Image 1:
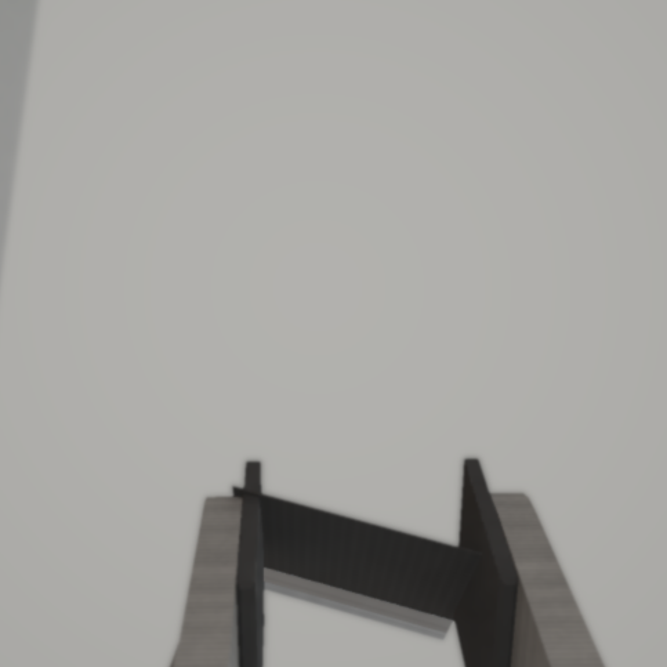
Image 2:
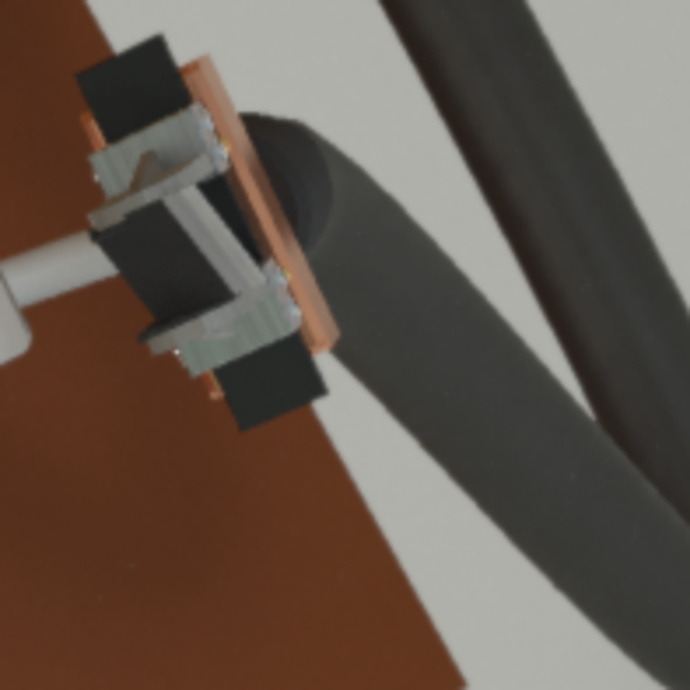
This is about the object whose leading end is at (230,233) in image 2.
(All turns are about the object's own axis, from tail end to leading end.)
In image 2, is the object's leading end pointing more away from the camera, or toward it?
toward
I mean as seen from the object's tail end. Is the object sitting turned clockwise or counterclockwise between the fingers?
clockwise
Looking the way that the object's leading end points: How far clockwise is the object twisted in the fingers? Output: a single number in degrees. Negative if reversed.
17
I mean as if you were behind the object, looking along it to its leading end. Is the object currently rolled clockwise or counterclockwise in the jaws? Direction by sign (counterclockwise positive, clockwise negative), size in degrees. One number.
-17
